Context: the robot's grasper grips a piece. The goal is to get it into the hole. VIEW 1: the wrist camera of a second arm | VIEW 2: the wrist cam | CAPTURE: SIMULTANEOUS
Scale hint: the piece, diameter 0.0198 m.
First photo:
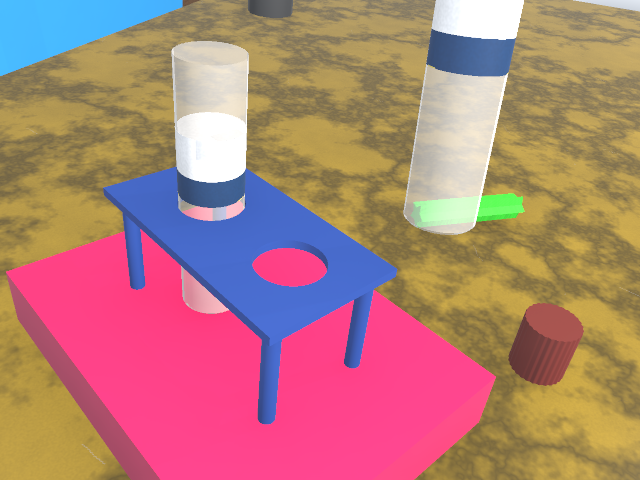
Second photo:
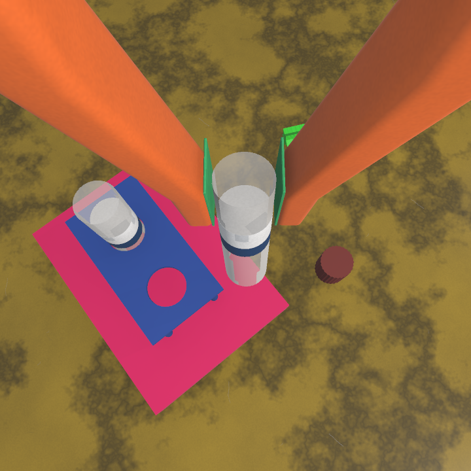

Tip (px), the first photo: (438, 220)
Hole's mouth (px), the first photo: (290, 262)
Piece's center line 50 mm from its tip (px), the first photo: (473, 31)
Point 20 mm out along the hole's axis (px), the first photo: (295, 198)
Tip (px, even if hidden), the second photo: (246, 267)
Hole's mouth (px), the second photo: (166, 286)
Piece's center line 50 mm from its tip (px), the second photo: (245, 224)
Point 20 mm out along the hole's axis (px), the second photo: (158, 279)
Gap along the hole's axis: 10.5 mm
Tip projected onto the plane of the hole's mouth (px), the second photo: (246, 271)
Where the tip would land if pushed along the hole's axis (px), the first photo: (430, 251)
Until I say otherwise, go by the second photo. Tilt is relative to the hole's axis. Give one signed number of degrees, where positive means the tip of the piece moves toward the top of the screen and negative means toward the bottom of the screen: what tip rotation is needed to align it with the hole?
8
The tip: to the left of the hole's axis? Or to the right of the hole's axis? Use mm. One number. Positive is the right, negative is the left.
40.7
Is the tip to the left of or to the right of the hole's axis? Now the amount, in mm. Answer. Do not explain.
Right, 40.7 mm
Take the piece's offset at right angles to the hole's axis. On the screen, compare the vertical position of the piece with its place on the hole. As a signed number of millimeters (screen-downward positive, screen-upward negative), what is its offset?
-7.5 mm
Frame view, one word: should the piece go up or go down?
down
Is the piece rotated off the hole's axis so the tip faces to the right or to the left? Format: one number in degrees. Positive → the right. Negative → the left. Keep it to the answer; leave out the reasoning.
1
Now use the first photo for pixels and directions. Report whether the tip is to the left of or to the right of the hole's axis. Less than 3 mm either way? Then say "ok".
Right
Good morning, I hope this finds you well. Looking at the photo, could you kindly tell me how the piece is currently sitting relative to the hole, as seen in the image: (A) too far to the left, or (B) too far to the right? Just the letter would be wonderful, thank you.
B
